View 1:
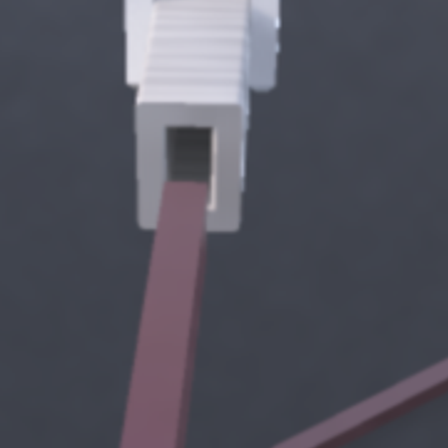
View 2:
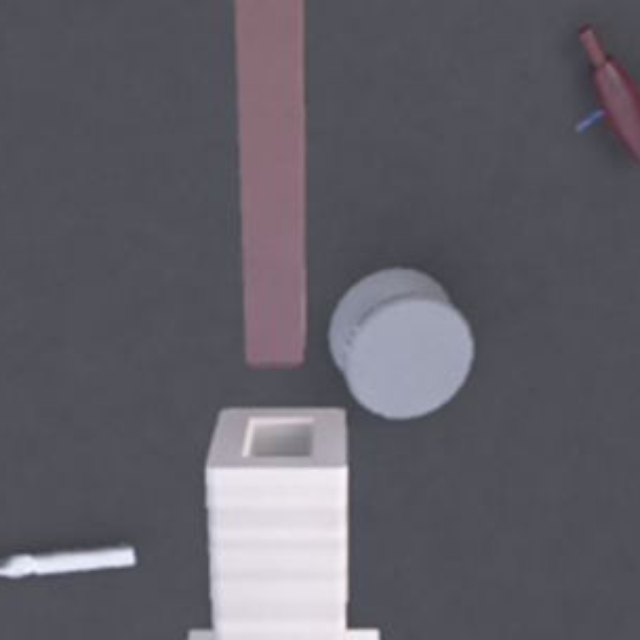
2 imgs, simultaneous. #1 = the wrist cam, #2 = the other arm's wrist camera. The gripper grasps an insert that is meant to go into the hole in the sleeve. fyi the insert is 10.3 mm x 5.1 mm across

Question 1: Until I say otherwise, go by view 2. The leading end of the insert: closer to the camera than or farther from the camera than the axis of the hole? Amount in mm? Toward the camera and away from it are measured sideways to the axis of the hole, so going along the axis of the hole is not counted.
Farther, 1.6 mm

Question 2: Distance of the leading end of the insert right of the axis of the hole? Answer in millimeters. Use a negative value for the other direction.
-0.1

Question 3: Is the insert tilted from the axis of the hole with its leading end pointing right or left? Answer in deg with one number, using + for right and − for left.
0

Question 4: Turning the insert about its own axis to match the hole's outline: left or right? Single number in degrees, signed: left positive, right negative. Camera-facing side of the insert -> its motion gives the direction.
0

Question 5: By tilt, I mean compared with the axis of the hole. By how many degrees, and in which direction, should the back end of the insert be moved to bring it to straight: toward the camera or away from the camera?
3°, away from the camera

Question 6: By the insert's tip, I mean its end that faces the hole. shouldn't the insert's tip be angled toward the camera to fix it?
yes
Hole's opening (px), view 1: (188, 168)
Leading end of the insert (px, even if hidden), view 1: (186, 217)
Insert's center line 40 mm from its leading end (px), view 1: (156, 431)
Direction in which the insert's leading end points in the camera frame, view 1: [0.11, -0.70, 0.70]
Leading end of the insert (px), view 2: (276, 352)
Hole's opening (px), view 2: (279, 436)
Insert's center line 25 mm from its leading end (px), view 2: (271, 64)
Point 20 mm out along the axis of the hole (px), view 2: (275, 220)
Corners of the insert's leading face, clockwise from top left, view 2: (260, 337), (297, 337), (294, 367), (254, 367)
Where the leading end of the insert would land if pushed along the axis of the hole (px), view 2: (278, 431)
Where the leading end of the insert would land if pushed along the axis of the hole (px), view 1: (190, 180)
